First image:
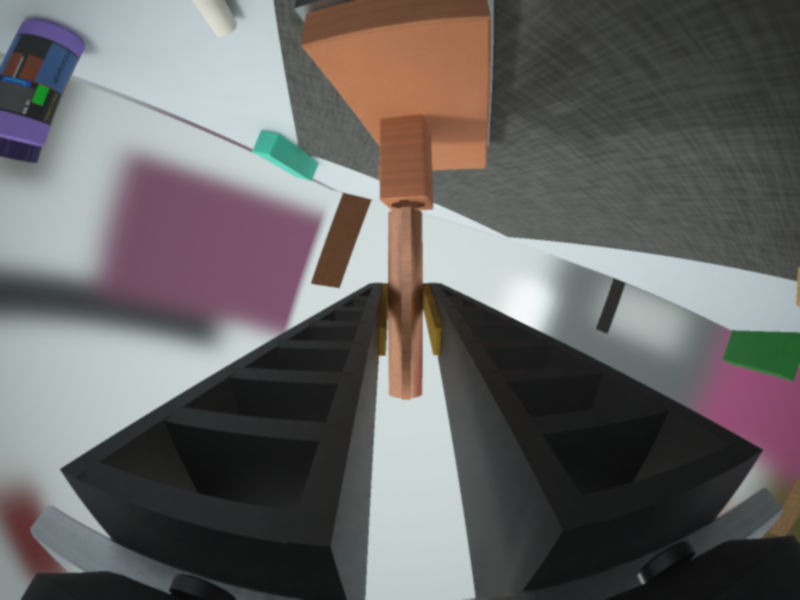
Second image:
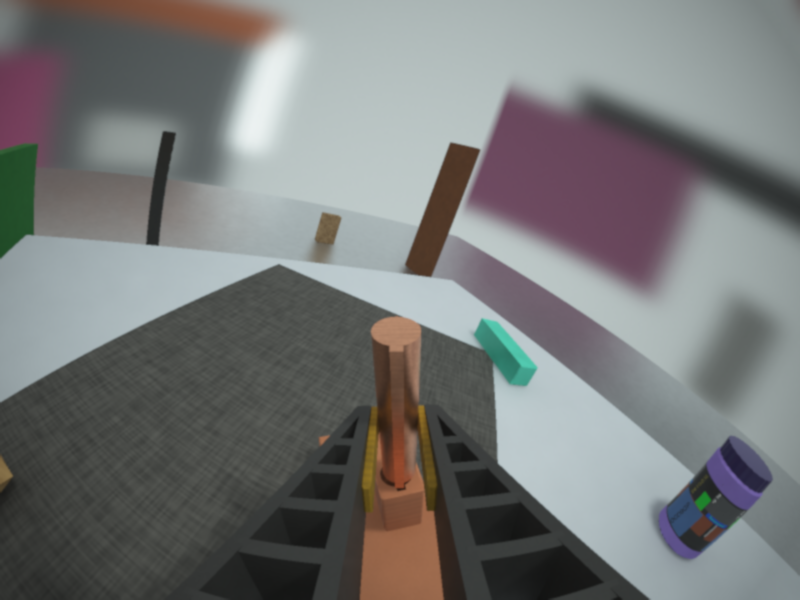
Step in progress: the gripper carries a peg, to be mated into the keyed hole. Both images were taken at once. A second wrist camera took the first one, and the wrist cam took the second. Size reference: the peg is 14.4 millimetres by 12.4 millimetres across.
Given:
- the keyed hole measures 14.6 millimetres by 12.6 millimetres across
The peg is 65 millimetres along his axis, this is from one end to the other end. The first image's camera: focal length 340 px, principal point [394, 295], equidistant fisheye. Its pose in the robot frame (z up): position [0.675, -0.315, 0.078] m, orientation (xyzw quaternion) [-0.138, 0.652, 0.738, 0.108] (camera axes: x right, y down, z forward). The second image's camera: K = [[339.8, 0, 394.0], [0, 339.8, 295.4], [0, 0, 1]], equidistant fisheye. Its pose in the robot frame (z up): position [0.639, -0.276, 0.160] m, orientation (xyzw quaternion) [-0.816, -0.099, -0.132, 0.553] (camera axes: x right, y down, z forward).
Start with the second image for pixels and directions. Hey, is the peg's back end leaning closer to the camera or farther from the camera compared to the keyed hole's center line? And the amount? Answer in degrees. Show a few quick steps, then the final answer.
Tip at [399, 469]
50 mm back along its center line: [397, 375]
If it were straight, that would be at [395, 369]
The difference has a component of 5.9 px closer to the camera
At about 2.31 px/mm, that's 5.9 / 2.31 = 2.6 mm
Its back end leans asin(2.6 / 50) = 3° that way, so its tip points farther from the camera
Answer: 3 degrees closer

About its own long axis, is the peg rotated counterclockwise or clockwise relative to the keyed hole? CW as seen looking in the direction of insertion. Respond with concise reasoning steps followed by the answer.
Across its tip, its midline runs from [382, 469] to [415, 468]
Matched to the keyed hole, that would run from [383, 472] to [414, 465]
So it's rolled about 13° clockwise
Answer: clockwise

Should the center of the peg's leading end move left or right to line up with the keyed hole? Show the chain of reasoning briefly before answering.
Tip at [399, 469], keyed hole at [396, 473]
Gap along the axis ≈ 3.0 mm
Pushed straight in, it lands at [399, 473]
Its miss has a component of 2.8 px right
Scale that way ≈ 2.62 px/mm
Offset = 2.8 / 2.62 = 1.1 mm
Answer: left

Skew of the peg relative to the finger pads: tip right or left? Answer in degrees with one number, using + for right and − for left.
0
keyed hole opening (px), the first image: [408, 205]
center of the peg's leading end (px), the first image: [405, 213]
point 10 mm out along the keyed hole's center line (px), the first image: [408, 232]
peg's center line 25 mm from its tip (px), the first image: [405, 281]
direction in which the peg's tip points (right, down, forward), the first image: [0.00, -1.00, 0.02]
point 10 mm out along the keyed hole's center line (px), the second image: [395, 458]
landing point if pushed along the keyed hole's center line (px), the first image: [405, 205]

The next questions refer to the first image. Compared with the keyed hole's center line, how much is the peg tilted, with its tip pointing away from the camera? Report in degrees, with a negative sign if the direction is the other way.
+3

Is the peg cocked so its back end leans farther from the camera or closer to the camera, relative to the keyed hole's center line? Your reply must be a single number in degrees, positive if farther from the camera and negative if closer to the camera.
-3
